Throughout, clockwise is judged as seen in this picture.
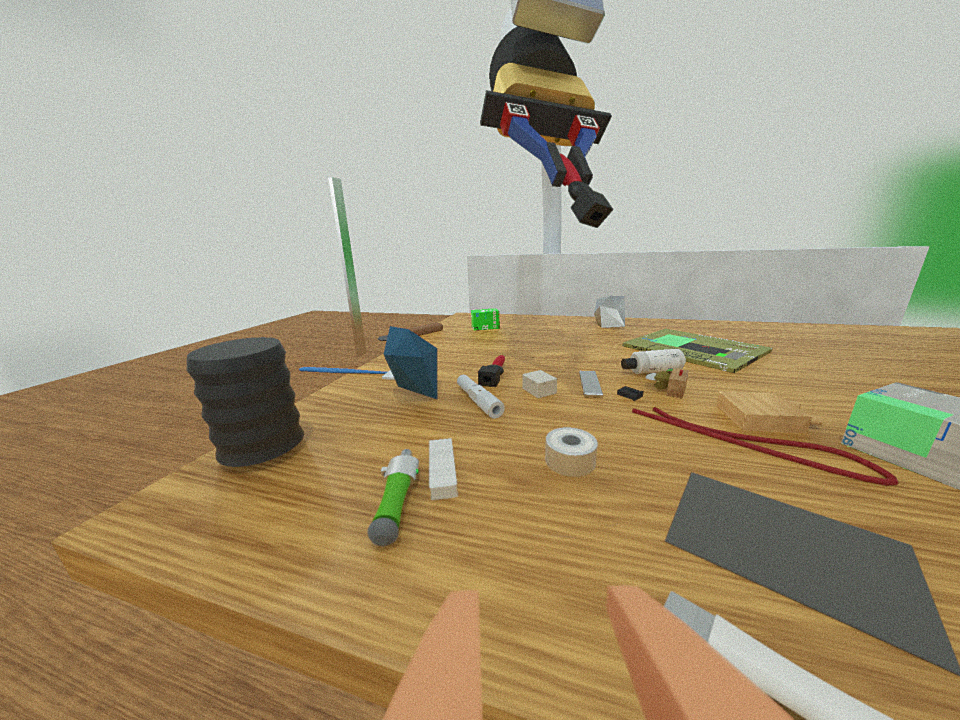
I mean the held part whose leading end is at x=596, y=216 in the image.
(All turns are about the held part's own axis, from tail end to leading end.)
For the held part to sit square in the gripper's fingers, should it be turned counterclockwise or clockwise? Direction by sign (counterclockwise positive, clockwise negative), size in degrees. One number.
16
